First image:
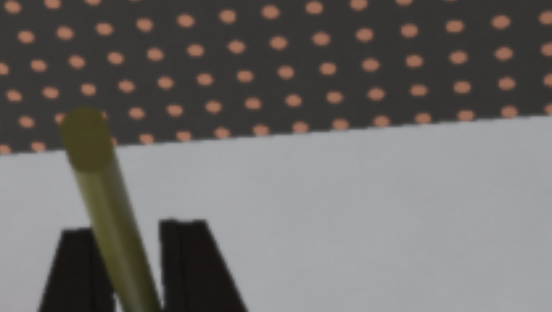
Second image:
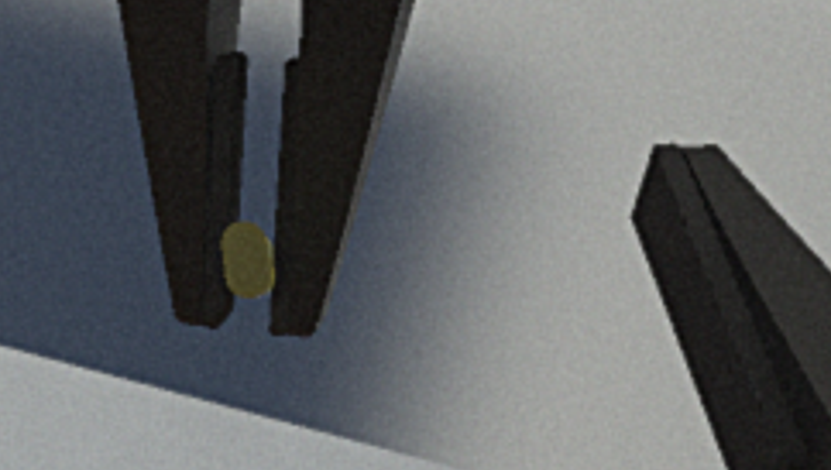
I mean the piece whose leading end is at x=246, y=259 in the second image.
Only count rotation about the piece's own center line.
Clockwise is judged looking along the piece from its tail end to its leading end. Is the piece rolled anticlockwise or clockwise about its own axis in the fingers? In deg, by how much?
12° clockwise

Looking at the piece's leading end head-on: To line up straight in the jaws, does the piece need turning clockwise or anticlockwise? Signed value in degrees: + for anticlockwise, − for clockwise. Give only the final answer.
-12

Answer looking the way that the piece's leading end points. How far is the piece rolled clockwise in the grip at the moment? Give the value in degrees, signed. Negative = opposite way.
12

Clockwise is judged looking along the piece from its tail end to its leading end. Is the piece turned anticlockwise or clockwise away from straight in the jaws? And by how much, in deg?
12° clockwise
